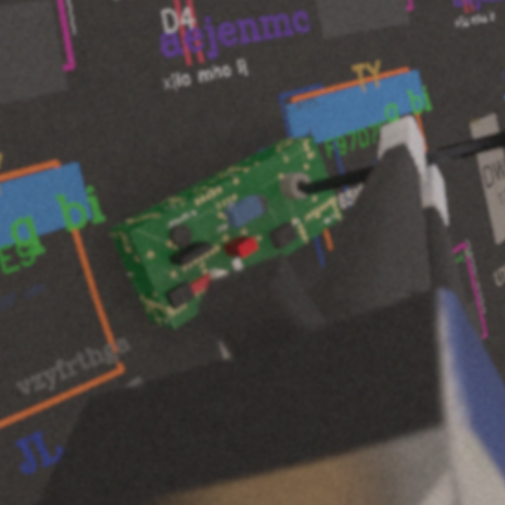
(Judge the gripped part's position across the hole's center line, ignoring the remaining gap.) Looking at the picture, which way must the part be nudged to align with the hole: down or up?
Up

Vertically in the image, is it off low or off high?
Low

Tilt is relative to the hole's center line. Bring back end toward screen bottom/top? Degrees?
Toward screen bottom, 8°

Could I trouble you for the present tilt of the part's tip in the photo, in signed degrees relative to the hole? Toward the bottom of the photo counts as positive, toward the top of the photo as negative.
+8°

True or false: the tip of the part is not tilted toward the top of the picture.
True

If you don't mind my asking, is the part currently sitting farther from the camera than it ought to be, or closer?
closer

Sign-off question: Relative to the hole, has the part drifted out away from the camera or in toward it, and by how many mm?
In toward the camera, 2 mm
